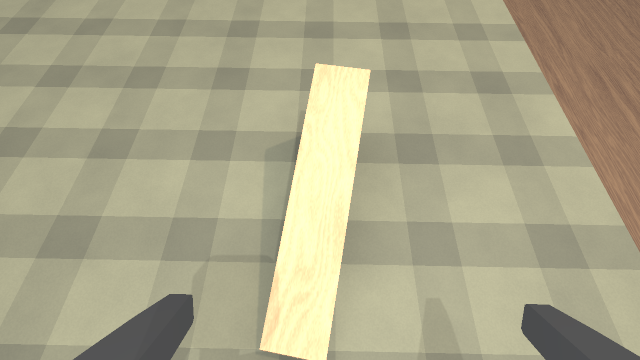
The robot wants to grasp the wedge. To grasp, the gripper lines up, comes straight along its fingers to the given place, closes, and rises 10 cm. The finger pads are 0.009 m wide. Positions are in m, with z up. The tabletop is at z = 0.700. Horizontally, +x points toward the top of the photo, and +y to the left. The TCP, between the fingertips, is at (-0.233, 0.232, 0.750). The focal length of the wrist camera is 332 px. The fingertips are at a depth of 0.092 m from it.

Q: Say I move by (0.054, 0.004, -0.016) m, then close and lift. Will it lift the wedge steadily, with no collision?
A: No

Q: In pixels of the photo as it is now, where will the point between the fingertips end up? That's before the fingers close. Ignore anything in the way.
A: (336, 182)

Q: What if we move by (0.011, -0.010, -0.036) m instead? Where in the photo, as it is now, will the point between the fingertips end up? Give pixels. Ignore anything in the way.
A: (371, 303)

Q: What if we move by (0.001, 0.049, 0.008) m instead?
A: (170, 299)
